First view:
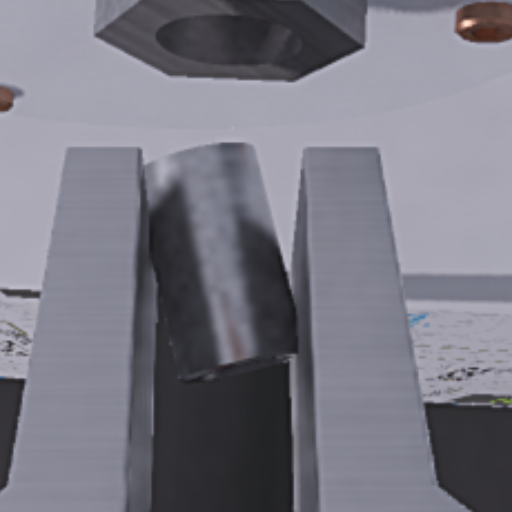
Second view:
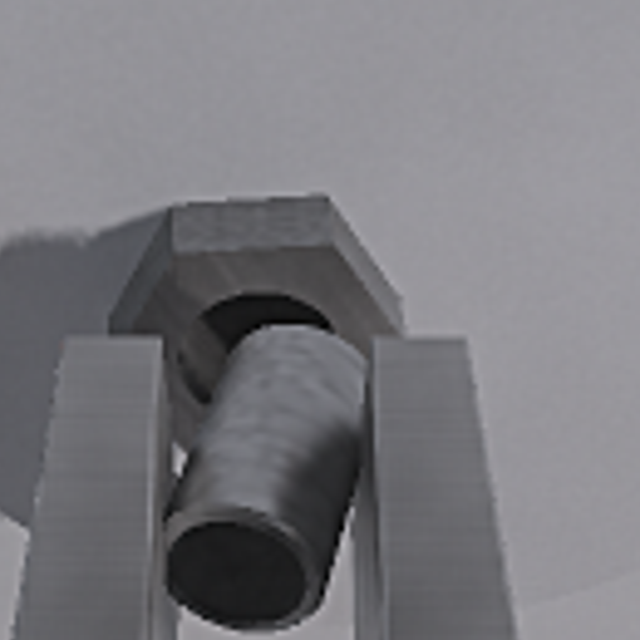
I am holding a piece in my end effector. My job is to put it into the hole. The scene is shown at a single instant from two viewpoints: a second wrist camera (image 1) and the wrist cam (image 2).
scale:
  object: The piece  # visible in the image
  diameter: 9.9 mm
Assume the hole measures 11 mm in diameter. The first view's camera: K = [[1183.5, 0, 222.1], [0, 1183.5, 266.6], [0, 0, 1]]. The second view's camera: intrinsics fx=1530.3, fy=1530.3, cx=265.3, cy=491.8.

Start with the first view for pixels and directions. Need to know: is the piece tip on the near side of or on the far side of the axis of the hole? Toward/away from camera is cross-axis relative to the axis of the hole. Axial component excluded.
far side
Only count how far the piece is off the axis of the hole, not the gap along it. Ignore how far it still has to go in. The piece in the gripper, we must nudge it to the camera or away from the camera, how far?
To the camera, 4 mm.
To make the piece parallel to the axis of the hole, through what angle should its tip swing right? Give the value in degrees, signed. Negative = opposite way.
17
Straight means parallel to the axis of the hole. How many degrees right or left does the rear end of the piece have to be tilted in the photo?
17° left.
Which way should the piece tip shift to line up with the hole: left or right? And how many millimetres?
right, 2 mm
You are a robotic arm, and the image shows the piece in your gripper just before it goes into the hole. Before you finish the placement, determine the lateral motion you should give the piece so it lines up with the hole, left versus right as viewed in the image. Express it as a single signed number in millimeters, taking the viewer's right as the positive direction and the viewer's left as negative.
+2 mm
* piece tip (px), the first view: (194, 164)
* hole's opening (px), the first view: (228, 41)
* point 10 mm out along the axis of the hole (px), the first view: (220, 171)
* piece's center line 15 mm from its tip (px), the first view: (239, 352)
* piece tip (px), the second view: (301, 388)
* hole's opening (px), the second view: (259, 358)
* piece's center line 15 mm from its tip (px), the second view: (242, 557)
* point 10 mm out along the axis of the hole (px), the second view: (267, 456)
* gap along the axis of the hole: 9 mm
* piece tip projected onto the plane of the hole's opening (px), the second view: (291, 307)
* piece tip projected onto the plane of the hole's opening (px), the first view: (200, 58)
